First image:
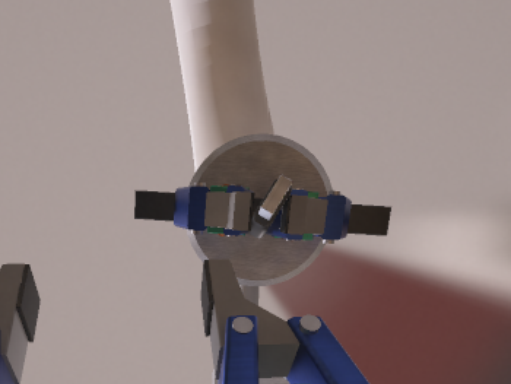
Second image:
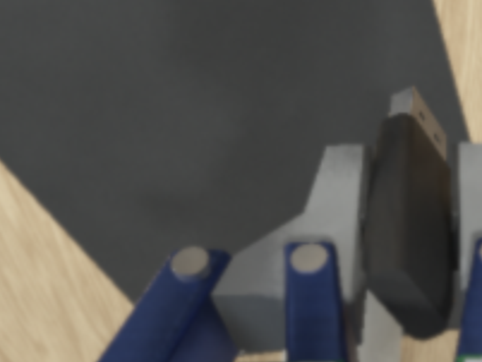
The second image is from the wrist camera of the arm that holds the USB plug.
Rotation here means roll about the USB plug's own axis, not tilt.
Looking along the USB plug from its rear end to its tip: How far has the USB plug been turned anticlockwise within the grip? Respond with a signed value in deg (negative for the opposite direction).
27

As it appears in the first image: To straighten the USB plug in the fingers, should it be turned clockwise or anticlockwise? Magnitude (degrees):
Anticlockwise, 27 degrees

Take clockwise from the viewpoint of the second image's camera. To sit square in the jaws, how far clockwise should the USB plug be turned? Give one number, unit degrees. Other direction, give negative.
27

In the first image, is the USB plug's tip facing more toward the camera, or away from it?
Toward

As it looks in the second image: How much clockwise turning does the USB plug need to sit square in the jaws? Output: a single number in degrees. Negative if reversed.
27
